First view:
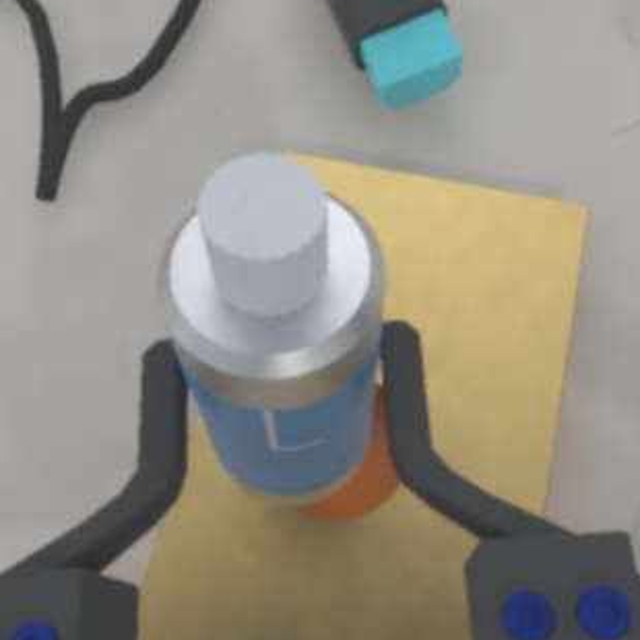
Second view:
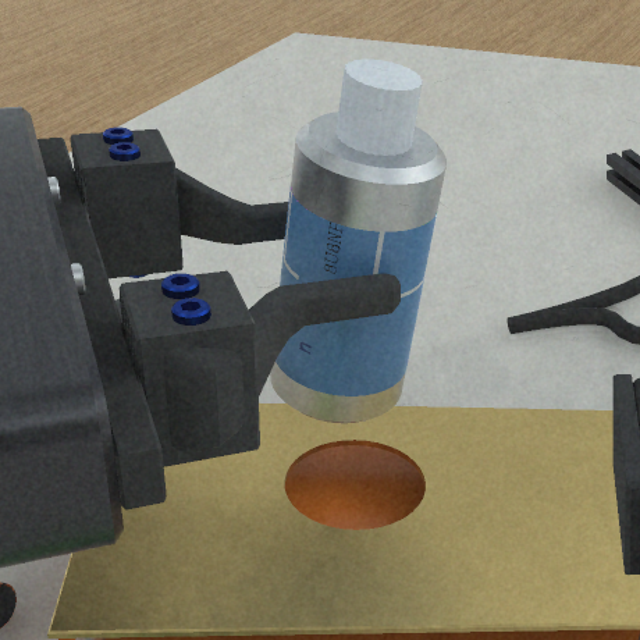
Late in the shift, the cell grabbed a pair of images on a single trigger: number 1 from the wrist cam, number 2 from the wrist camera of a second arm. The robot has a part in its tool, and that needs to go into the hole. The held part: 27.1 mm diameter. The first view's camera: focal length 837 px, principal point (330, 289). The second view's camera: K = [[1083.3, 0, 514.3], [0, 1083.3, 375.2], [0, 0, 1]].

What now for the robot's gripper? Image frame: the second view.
Tilt the part's rear end 5 deg left and 2 deg away from the camera, pivoting on its leading end. Shift the part 0.0050 m right and 0.0052 m toward the camera. Then push it straight in.
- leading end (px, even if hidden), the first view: (292, 431)
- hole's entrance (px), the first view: (335, 442)
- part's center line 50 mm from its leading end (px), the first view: (273, 291)
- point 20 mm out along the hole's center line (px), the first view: (328, 413)
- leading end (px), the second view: (335, 388)
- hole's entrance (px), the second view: (355, 482)
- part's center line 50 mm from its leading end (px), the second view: (369, 170)
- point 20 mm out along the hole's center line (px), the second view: (359, 407)
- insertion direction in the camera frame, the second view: [-0.12, 0.83, 0.55]
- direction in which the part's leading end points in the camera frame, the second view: [-0.21, 0.80, 0.56]
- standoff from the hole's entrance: 0.0209 m
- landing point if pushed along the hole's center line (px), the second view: (333, 466)
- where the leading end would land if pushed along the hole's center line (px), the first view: (303, 460)
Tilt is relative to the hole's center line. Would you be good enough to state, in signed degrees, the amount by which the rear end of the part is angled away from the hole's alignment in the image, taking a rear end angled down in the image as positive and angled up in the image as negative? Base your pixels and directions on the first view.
-5°
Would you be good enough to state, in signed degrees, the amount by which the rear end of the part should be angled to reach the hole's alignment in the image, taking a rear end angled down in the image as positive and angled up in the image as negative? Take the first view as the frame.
+5°
